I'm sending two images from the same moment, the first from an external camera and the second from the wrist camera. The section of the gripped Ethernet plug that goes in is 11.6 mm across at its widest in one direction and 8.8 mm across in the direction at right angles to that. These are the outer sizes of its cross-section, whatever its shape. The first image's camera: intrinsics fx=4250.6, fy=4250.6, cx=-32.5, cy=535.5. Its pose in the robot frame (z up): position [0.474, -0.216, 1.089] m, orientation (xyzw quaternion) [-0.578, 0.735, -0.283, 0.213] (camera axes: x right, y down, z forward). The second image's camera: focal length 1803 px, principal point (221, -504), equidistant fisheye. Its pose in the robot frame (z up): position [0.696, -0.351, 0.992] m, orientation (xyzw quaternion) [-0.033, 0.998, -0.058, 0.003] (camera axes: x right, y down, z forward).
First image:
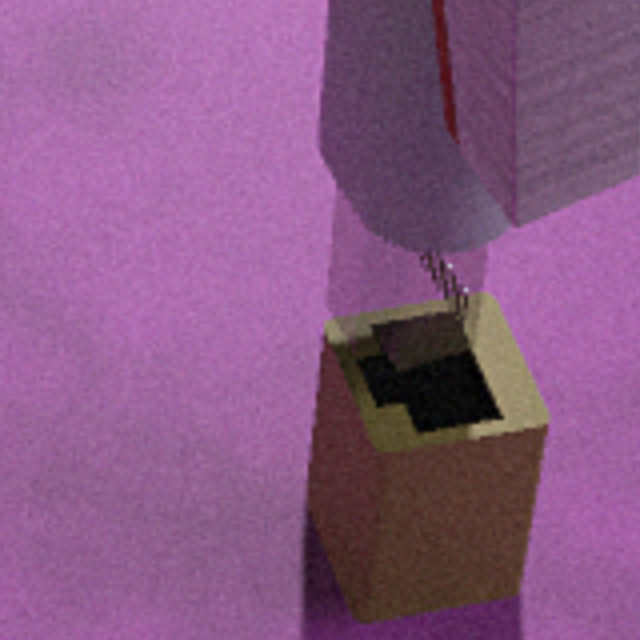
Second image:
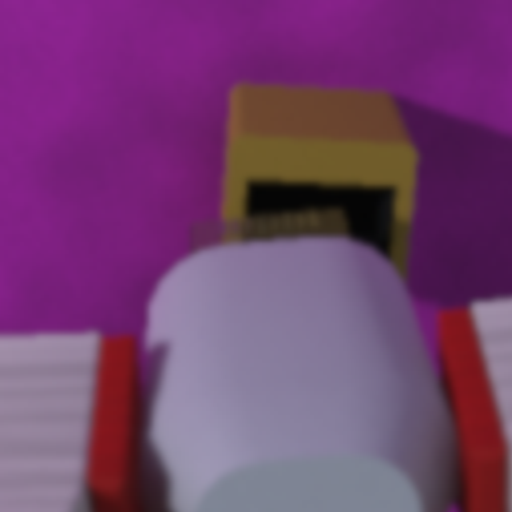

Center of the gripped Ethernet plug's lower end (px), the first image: (403, 310)
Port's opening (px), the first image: (436, 371)
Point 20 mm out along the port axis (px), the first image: (462, 184)
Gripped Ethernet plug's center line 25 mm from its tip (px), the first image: (428, 76)
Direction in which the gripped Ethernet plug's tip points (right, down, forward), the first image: [0.00, 0.64, 0.77]
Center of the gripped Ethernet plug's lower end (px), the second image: (269, 253)
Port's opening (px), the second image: (318, 224)
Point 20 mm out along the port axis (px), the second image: (332, 303)
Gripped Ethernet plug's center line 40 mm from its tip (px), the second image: (300, 472)
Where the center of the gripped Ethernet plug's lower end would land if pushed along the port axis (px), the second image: (268, 241)
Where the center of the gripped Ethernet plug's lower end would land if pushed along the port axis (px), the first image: (399, 340)
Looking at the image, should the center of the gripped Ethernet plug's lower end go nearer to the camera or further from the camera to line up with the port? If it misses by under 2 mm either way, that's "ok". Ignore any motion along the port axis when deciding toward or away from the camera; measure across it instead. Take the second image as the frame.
ok
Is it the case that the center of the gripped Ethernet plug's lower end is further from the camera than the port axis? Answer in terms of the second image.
Yes
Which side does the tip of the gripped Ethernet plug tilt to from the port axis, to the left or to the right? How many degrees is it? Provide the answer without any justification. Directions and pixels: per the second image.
Left, 1°
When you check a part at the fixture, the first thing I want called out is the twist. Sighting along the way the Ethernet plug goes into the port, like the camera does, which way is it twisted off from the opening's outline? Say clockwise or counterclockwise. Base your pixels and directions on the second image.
counterclockwise
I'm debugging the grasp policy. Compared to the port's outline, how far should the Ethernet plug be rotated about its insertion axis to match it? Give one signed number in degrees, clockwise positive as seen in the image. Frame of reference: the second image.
8°
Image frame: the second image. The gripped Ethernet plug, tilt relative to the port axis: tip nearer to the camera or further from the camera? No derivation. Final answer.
Nearer
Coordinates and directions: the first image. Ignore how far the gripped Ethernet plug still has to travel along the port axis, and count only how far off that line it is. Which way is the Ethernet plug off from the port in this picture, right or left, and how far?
Left, 3 mm
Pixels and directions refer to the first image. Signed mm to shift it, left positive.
-3 mm
